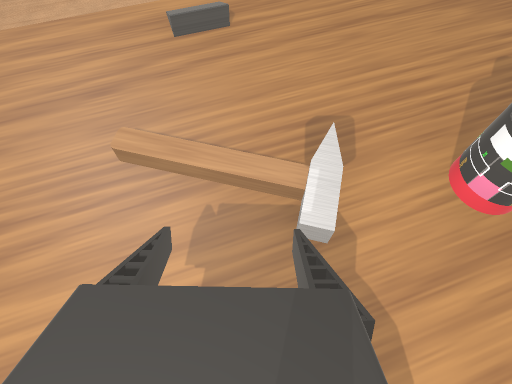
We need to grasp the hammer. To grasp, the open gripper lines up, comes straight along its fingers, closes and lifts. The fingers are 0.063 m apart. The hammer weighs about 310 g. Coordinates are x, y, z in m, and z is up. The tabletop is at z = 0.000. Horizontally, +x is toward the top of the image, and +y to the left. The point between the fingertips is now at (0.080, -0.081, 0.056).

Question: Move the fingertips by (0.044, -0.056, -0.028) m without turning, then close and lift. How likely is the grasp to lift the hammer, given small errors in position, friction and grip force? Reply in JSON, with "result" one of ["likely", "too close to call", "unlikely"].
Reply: {"result": "too close to call"}
